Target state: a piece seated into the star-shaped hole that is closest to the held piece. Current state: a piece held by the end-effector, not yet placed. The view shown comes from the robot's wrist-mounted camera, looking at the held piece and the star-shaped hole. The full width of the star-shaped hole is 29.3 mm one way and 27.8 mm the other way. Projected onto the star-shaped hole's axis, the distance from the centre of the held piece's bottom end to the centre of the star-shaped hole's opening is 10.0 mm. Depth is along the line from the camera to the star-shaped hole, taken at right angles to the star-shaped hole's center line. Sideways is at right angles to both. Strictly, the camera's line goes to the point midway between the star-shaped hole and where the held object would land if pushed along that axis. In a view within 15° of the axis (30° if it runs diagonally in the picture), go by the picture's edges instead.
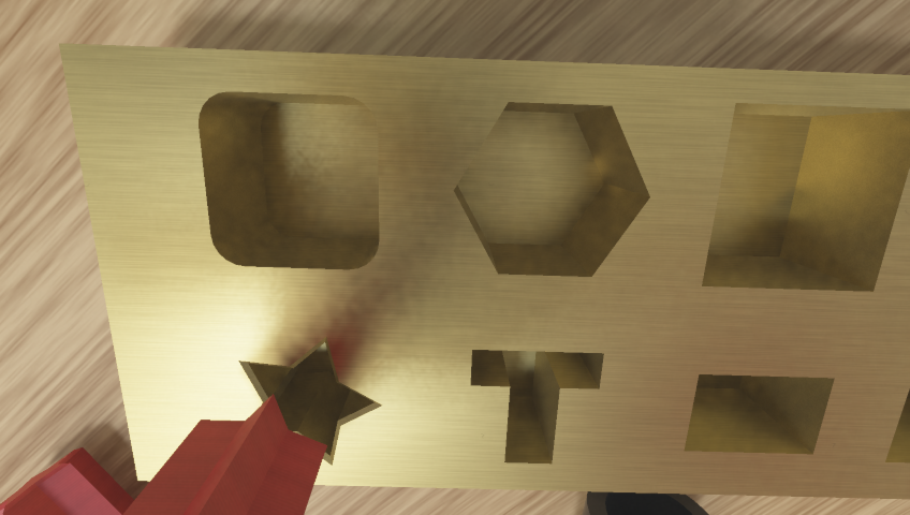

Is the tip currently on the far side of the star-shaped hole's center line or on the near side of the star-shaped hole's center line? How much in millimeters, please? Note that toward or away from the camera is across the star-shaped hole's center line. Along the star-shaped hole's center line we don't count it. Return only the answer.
6 mm to the far side
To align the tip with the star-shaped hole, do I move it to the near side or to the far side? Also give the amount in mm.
6 mm to the near side
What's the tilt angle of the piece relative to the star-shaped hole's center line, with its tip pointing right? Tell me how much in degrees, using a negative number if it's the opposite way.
-2
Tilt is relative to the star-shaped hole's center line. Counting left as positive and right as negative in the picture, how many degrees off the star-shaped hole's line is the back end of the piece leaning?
-2°
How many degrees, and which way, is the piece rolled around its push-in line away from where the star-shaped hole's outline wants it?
4° counterclockwise.
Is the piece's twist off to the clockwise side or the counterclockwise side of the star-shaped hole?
counterclockwise
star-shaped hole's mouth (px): (305, 403)
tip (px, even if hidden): (263, 446)
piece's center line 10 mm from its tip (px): (243, 483)
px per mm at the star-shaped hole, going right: 4.5
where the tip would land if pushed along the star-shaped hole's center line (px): (281, 416)
